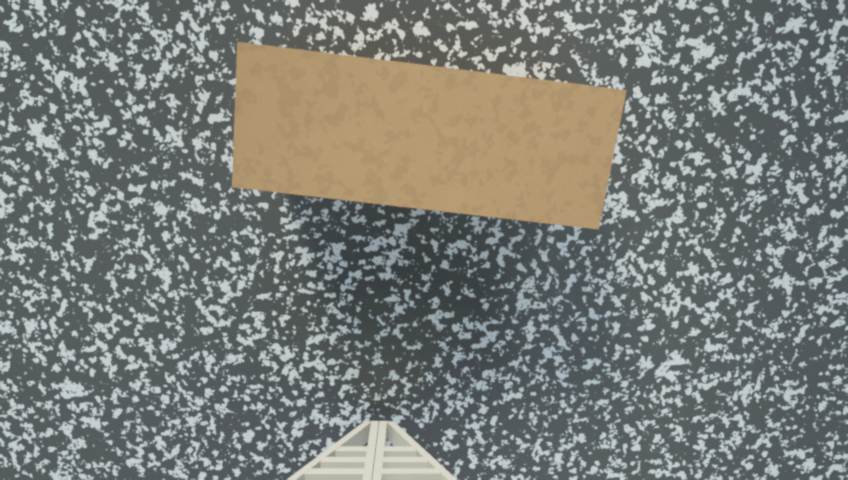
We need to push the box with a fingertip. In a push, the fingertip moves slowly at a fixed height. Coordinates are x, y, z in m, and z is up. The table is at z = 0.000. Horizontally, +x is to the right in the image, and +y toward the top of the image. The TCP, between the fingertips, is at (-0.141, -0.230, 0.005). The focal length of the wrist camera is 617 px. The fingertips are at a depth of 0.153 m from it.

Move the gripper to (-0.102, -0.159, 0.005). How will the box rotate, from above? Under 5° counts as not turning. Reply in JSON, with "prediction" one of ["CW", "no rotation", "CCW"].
{"prediction": "CCW"}

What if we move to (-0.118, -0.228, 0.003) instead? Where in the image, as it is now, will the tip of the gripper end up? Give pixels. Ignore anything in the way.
(468, 415)

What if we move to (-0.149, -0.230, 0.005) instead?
(345, 429)
